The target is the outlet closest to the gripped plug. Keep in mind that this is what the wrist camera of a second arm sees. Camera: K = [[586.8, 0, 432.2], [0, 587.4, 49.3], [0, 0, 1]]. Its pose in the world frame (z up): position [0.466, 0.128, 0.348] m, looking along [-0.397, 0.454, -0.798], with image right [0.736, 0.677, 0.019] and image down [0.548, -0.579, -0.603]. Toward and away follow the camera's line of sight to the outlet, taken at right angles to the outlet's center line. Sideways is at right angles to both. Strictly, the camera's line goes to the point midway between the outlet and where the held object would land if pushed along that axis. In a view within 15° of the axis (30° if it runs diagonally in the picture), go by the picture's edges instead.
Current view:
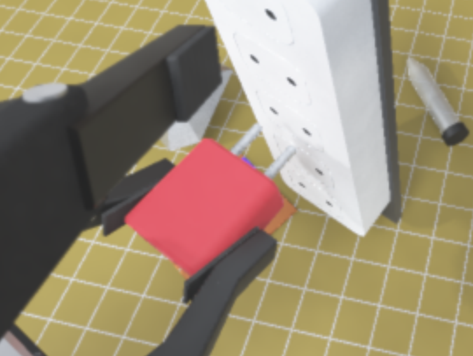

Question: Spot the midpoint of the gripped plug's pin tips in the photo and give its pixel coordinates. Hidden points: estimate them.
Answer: (276, 136)
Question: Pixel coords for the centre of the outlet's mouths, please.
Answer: (290, 121)
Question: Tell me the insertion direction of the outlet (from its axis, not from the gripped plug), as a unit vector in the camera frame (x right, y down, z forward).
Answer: [0.55, -0.66, 0.51]
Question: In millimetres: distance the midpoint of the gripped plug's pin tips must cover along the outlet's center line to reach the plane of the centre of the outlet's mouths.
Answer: 8.9 mm
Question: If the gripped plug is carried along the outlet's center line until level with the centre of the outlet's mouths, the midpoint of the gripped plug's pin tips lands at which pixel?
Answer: (290, 121)
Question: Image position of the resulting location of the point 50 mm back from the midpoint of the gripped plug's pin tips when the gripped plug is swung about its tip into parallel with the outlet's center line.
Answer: (187, 232)
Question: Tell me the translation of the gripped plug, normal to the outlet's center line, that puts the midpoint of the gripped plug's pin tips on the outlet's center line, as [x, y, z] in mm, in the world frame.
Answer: [0.0, 0.0, 0.1]
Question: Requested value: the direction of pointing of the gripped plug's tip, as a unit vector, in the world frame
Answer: [-0.17, 0.99, 0.00]
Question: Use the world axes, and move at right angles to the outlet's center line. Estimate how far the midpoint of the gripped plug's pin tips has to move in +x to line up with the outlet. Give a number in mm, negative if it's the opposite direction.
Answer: 0.0
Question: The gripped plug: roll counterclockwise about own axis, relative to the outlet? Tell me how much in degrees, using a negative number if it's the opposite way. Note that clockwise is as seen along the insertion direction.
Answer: 0.0
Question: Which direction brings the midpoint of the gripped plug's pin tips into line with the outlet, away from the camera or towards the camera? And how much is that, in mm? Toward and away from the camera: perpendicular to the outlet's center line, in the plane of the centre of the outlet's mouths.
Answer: Hard to tell from this view: probably between 7.0 mm towards and 4.0 mm away. A closer look or another angle would help.
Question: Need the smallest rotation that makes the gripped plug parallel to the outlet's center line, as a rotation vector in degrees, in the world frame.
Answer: [0, 0, 0]
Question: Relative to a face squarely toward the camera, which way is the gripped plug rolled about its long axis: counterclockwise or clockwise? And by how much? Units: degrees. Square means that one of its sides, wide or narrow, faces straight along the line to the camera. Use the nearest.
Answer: Counterclockwise, 27.9°
